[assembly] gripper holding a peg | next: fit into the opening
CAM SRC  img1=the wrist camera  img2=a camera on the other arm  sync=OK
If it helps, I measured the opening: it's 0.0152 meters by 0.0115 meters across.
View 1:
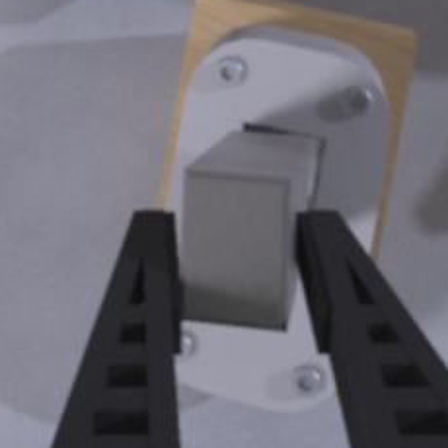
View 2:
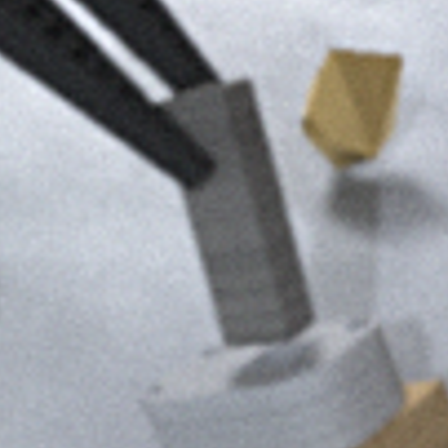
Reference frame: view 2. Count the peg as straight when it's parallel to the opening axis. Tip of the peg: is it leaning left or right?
Left.
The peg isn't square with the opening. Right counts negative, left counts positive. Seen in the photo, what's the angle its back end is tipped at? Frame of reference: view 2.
-7°
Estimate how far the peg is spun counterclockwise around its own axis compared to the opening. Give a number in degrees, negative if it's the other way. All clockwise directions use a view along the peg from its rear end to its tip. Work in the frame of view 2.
+9
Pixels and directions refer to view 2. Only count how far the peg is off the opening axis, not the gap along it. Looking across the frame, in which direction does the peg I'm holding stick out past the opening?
To the right.
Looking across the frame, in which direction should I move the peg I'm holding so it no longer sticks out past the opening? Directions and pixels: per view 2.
To the left.
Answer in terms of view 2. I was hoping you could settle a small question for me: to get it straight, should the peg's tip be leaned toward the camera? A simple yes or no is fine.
Yes
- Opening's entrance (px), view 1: (273, 184)
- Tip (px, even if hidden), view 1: (269, 186)
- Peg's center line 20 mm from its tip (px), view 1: (257, 208)
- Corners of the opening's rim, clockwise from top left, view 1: (243, 122), (323, 141), (304, 247), (224, 227)
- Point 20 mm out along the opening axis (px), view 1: (265, 228)
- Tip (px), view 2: (271, 336)
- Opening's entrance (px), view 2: (275, 356)
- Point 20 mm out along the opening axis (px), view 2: (234, 259)
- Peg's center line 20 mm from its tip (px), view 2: (244, 235)
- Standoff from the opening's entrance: 3.8 mm
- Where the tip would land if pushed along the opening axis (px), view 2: (279, 355)
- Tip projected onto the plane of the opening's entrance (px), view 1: (270, 179)
